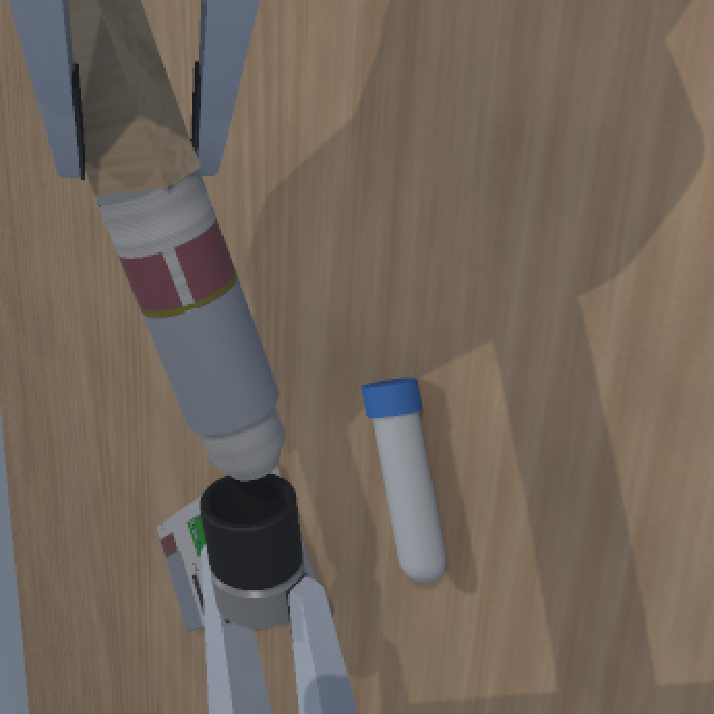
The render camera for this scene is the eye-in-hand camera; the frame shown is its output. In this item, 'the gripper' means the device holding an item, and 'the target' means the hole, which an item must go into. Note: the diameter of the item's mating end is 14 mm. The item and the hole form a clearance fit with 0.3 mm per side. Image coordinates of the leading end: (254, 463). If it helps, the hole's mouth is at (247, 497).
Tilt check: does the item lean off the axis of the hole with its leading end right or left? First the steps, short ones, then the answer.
Leading end at (254, 463)
50 mm back along its center line: (155, 205)
If it were straight, that would be at (216, 192)
The difference has a component of 63.0 px left
At about 6.44 px/mm, that's 63.0 / 6.44 = 9.8 mm
Its back end leans asin(9.8 / 50) = 11° that way, so its leading end points right
=> right

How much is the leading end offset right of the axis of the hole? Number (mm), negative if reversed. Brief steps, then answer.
Leading end at (254, 463), hole at (247, 497)
Gap along the axis ≈ 7.3 mm
Pushed straight in, it lands at (258, 498)
Its miss has a component of 11.5 px right
Scale that way ≈ 5.59 px/mm
Offset = 11.5 / 5.59 = 2.1 mm
=> 2.1

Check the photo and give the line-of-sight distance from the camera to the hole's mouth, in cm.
16.1 cm
